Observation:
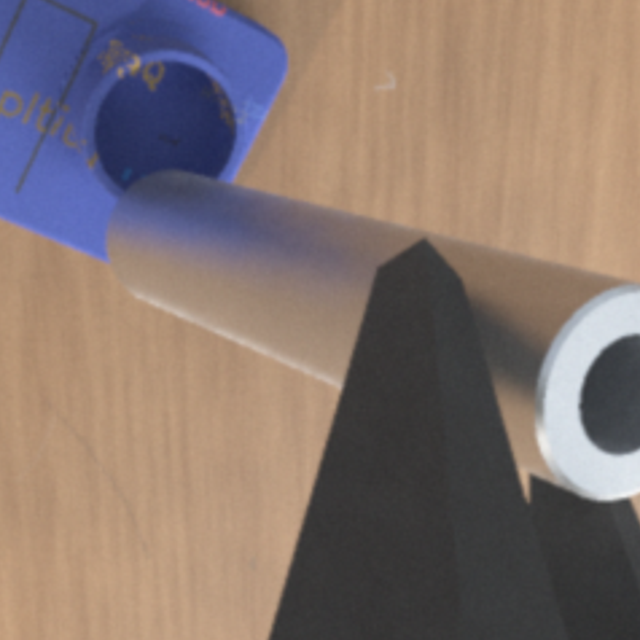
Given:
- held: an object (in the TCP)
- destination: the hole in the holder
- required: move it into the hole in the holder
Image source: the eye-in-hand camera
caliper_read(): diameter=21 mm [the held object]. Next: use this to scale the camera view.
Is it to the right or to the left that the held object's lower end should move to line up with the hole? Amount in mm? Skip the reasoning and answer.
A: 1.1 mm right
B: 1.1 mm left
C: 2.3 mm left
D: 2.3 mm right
A
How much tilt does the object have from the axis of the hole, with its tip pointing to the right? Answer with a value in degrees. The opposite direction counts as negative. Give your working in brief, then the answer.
Tip at [169, 237]
50 mm back along its center line: [323, 290]
If it were straight, that would be at [253, 357]
The difference has a component of 74.1 px to the right
At about 7.55 px/mm, that's 74.1 / 7.55 = 9.8 mm
Its tail end leans asin(9.8 / 50) = 11° that way, so its tip points to the left
Answer: -11
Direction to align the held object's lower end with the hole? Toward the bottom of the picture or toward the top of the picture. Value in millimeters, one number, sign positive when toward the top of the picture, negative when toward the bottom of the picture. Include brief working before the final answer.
Tip at [169, 237], hole at [166, 133]
Gap along the axis ≈ 4.1 mm
Pushed straight in, it lands at [163, 230]
Its miss has a component of 96.6 px toward the bottom of the picture
Scale that way ≈ 6.19 px/mm
Offset = 96.6 / 6.19 = 15.6 mm
Answer: 15.6
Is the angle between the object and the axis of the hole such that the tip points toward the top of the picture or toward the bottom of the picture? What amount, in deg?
9 degrees down
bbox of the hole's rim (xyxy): [94, 60, 236, 203]
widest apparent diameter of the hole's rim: 145 px
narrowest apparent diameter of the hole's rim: 139 px
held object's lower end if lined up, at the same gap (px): [172, 139]
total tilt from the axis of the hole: 14 degrees
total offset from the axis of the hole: 15.6 mm
